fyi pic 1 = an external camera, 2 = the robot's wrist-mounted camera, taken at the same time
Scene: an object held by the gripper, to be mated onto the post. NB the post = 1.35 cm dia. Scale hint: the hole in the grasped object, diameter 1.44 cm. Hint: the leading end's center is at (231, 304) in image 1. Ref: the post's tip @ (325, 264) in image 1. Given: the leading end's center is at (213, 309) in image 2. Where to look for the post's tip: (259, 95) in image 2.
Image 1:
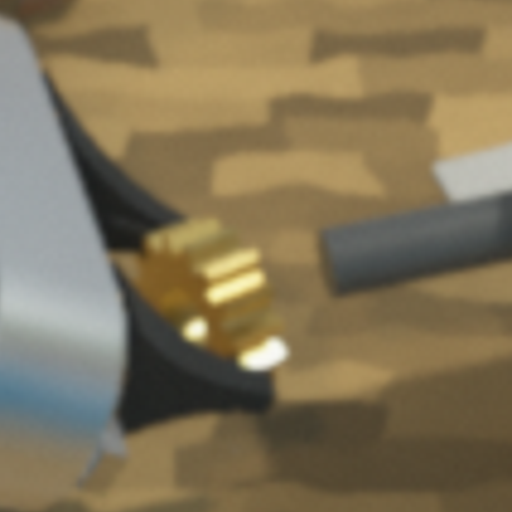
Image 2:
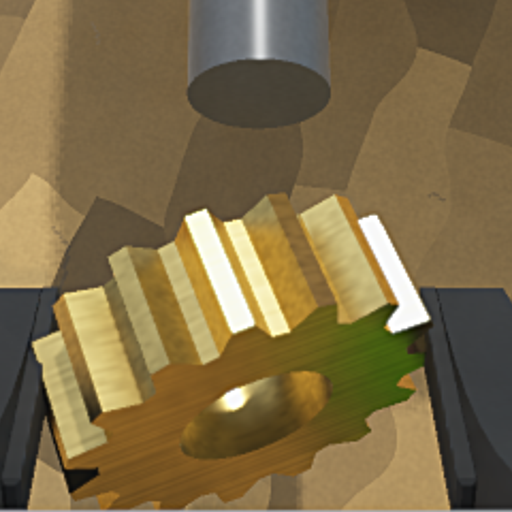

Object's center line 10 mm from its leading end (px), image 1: (188, 321)
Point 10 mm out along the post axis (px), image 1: (274, 275)
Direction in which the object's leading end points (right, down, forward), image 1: [0.81, -0.32, 0.49]
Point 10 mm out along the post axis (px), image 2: (259, 192)
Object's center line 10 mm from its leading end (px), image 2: (252, 404)
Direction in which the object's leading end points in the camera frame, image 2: [-0.35, -0.72, 0.59]
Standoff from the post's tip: 17.8 mm
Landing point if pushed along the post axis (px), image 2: (215, 138)
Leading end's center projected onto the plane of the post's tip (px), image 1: (321, 285)
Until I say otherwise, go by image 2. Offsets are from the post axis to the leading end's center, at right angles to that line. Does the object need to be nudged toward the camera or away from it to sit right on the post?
Toward it
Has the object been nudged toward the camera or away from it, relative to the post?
Away from it
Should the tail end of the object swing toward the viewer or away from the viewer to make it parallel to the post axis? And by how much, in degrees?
Away, 8°
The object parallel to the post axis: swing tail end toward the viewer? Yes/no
No
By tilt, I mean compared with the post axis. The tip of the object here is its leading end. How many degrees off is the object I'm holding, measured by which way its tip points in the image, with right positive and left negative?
-21°
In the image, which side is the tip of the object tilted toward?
Left
